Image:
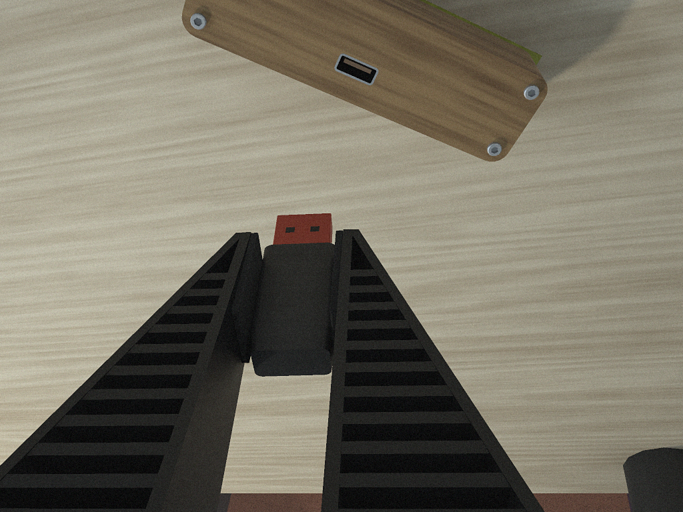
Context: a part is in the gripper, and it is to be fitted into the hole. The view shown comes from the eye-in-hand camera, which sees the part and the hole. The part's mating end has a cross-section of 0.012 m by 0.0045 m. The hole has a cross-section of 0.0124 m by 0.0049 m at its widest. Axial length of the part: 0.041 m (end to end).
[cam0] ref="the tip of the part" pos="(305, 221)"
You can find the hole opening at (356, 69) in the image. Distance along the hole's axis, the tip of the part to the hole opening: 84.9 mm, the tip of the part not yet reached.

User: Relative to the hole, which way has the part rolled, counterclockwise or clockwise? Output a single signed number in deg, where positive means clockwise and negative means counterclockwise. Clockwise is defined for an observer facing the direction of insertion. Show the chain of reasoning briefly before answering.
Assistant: Across its tip, its midline runs from (278, 222) to (331, 220)
Matched to the hole, that would run from (279, 212) to (329, 230)
So it's rolled about 27° counterclockwise
=> -27

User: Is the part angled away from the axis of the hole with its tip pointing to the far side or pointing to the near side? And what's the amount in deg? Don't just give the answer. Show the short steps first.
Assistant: Tip at (305, 221)
30 mm back along its center line: (295, 318)
If it were straight, that would be at (291, 312)
The difference has a component of 6.5 px to the far side
At about 3.98 px/mm, that's 6.5 / 3.98 = 1.6 mm
Its tail end leans asin(1.6 / 30) = 3° that way, so its tip points to the near side
=> 3 deg to the near side

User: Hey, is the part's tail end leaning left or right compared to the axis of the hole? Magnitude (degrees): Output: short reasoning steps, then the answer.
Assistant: Tip at (305, 221)
30 mm back along its center line: (295, 318)
If it were straight, that would be at (291, 312)
The difference has a component of 4.6 px right
At about 5.4 px/mm, that's 4.6 / 5.4 = 0.9 mm
Its tail end leans asin(0.9 / 30) = 2° that way, so its tip points left
=> 2 deg right

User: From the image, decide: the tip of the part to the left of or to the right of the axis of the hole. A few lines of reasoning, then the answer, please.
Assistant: Tip at (305, 221), hole at (356, 69)
Gap along the axis ≈ 84.9 mm
Pushed straight in, it lands at (326, 78)
Its miss has a component of 29.1 px left
Scale that way ≈ 3.05 px/mm
Offset = 29.1 / 3.05 = 9.5 mm
=> Left

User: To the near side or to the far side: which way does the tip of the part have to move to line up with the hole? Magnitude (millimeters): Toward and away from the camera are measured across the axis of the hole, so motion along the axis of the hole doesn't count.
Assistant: 4.0 mm to the near side

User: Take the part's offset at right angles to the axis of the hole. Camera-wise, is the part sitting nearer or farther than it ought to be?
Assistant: farther

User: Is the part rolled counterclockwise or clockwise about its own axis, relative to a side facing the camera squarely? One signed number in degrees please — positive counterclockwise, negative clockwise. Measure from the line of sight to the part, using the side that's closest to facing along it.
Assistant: 10

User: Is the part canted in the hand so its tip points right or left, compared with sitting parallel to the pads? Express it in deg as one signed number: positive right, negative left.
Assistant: -1

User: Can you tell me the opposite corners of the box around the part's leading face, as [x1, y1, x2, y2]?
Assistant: [277, 212, 332, 230]

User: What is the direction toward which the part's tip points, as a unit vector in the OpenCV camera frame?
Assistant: [0.01, -0.65, 0.76]

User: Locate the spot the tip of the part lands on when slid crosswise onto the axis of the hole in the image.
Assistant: (349, 211)
